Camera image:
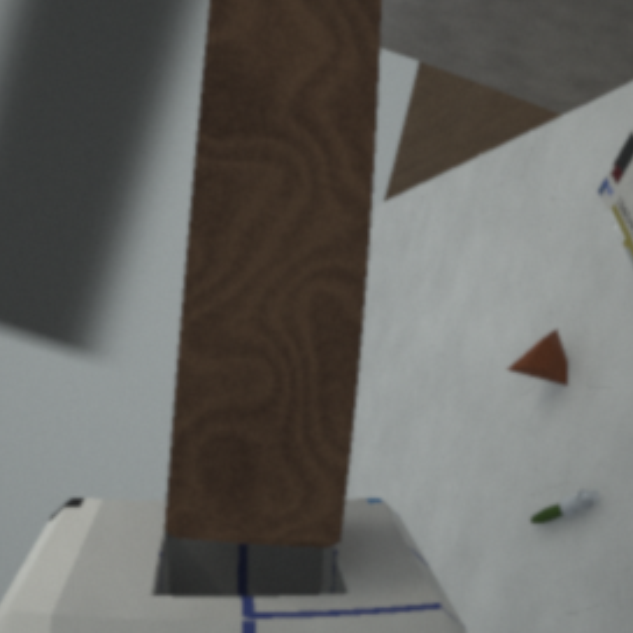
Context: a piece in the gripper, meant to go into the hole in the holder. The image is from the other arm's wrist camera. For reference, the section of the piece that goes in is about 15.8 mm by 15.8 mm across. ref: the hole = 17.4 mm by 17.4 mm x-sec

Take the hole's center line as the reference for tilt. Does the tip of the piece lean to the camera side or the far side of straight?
It leans to the camera side, by 5.0°.

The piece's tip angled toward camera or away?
toward

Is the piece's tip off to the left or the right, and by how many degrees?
The left, 4.6°

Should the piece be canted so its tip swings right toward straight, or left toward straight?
Right

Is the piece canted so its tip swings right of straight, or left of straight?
Left
